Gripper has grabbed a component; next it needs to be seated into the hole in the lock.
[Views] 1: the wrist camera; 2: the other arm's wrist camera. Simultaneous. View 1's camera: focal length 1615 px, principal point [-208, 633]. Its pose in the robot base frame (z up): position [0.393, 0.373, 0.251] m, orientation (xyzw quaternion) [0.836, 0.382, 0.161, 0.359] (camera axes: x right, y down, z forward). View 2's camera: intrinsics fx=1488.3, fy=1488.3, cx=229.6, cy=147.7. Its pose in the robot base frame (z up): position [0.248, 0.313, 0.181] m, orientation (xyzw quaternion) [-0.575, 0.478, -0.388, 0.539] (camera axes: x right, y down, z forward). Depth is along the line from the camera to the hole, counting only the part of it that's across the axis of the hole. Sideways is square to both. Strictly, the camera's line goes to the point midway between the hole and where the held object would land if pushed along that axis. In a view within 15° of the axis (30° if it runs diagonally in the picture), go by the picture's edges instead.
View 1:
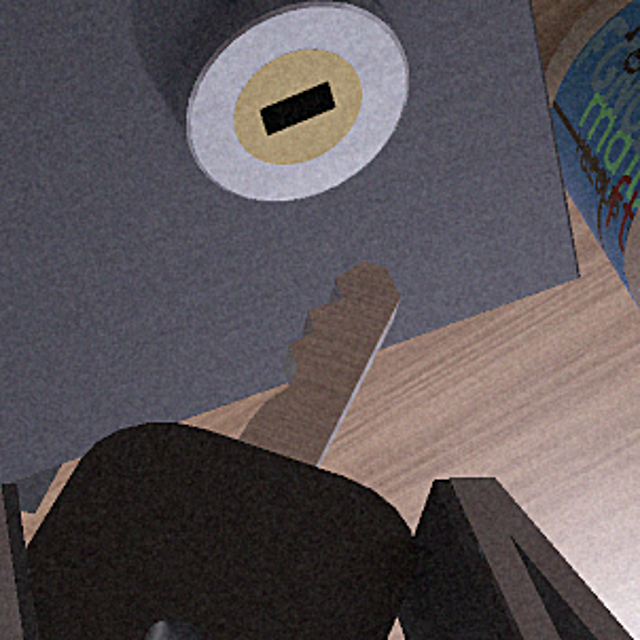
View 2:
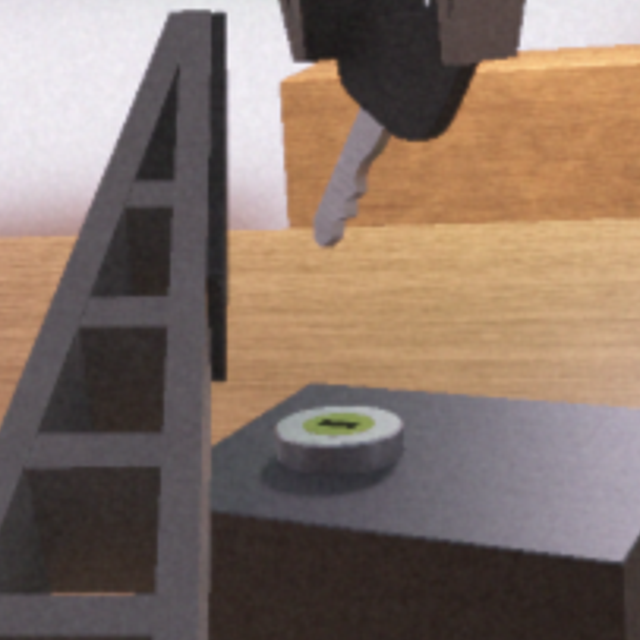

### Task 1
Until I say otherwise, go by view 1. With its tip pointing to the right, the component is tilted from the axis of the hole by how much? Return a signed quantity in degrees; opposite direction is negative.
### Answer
29

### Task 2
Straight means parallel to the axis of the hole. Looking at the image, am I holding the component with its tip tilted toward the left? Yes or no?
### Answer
No

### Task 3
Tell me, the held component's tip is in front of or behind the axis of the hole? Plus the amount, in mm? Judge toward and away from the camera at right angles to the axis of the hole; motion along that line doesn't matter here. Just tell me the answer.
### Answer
In front, 1.4 mm

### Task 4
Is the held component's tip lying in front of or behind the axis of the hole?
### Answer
In front

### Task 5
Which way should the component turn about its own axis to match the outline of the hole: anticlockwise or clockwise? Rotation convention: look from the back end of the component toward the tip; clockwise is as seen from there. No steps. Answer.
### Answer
Anticlockwise
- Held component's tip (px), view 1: [371, 276]
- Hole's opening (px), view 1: [297, 108]
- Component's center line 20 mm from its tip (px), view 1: [290, 430]
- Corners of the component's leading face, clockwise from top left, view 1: [363, 261], [385, 267], [378, 291], [356, 285]
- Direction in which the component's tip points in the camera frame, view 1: [0.49, -0.71, 0.51]
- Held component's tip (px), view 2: [323, 244]
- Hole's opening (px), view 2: [338, 424]
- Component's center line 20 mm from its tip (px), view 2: [368, 140]
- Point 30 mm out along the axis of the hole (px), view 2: [327, 246]
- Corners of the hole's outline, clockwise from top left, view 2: [316, 425], [324, 419], [361, 423], [353, 428]
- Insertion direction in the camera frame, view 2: [0.07, 0.99, 0.12]
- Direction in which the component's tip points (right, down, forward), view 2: [-0.32, 0.84, 0.43]
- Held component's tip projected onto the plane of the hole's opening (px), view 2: [335, 426]
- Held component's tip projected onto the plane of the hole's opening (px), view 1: [293, 96]

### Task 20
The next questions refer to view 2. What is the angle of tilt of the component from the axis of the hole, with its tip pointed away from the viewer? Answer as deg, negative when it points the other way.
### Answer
20

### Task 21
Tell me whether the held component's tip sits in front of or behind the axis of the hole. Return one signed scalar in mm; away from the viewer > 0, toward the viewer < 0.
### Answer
-1.3
